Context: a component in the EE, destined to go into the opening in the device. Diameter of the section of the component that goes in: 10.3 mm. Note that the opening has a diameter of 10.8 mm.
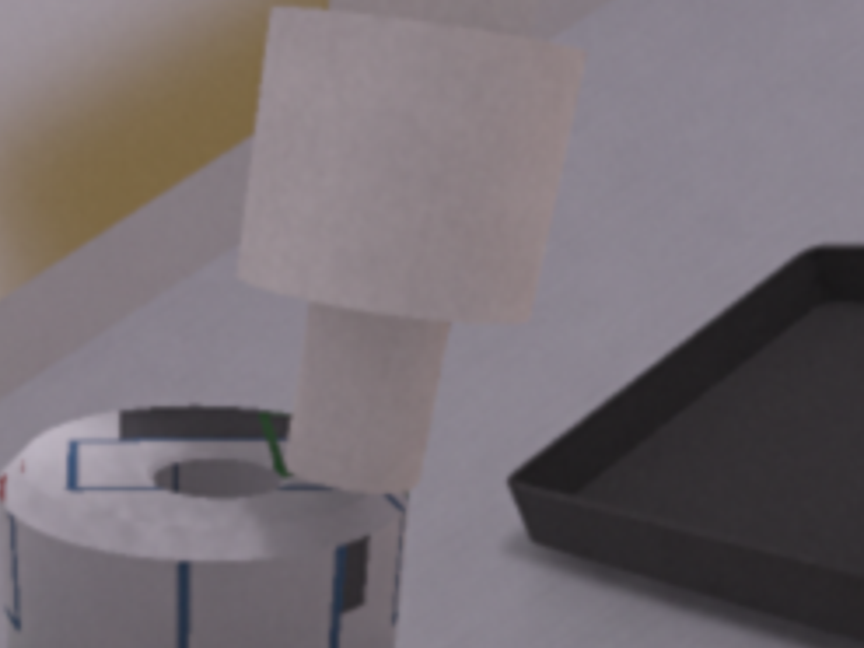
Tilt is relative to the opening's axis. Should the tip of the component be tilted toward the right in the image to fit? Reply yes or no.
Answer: yes

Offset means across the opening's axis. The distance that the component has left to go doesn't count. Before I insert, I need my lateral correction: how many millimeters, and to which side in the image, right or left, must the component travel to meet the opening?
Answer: 10.6 mm, left

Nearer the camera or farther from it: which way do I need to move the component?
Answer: Farther from it.

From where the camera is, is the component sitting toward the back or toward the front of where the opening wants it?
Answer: front

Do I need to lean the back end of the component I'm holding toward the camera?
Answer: Yes.

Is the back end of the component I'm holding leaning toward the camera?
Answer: No.
